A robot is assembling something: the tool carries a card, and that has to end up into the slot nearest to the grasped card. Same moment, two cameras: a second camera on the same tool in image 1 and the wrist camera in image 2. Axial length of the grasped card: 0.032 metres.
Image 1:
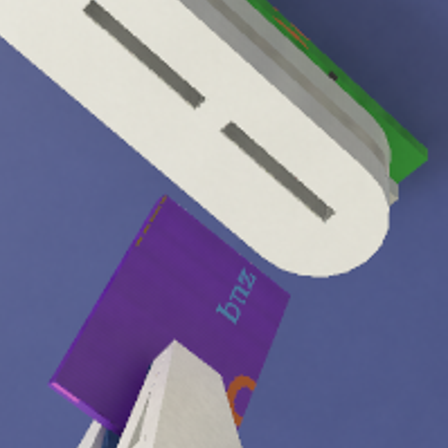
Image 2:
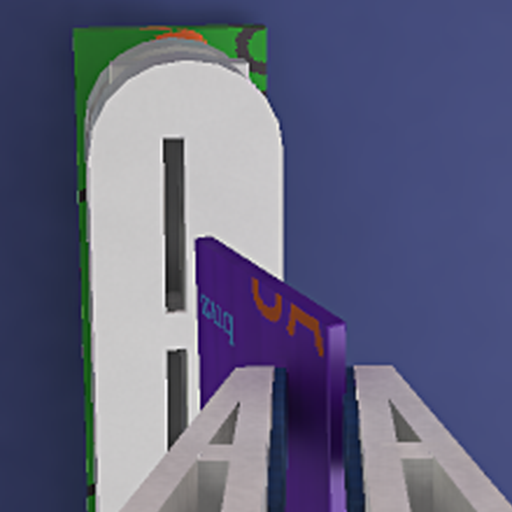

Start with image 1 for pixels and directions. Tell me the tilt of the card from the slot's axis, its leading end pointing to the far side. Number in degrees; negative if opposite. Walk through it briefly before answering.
If it were straight, the card would be seen about 37° from end-on
It's seen about 52° from end-on
Its rear end leans 52 - 37 = 15° to the far side, so its leading end points to the near side
=> -15

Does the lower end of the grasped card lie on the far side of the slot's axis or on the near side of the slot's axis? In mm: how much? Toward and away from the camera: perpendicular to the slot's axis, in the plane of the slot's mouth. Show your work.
Image 1: leading end at (225, 247), slot at (279, 172)
Image 2: leading end at (205, 334), slot at (174, 226)
Let g be the gap along the axis, d the offset away from image 1's camera, and s the offset to the right in image 1
s ≈ -5.1 mm
In image 1 it looks 12.2 mm out along the axis: 0.52 g + 0.85 d + 0.03 s = 12.2
In image 2 it looks -0.5 mm across the axis (right is positive): 0.97 d - 0.23 s = -0.5
Solving: g = 26.6 mm, d = -1.7 mm
=> near side, 1.7 mm

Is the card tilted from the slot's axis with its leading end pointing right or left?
right

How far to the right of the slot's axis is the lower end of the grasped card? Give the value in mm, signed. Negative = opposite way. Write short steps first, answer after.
Leading end at (225, 247), slot at (279, 172)
Gap along the axis ≈ 26.7 mm
Pushed straight in, it lands at (252, 156)
Its miss has a component of 29.9 px left
Scale that way ≈ 5.87 px/mm
Offset = 29.9 / 5.87 = 5.1 mm
=> -5.1

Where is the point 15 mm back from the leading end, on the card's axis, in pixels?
(185, 329)

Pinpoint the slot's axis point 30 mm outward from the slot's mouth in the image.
(253, 279)

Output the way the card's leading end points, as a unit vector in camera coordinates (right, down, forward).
[0.31, -0.59, 0.74]

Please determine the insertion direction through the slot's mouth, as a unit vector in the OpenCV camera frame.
[0.13, -0.43, 0.90]

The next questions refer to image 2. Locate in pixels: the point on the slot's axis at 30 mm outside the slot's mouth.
(199, 301)

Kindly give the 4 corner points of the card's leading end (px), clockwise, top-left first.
(193, 238), (210, 235), (216, 426), (200, 430)

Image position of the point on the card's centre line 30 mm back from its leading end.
(328, 434)

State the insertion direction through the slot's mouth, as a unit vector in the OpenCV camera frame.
[-0.19, -0.21, 0.96]

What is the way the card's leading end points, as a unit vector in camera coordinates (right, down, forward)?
[-0.47, -0.18, 0.87]

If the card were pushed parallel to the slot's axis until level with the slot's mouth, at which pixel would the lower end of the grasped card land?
(182, 263)

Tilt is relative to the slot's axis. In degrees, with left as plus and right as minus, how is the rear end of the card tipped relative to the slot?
-16°
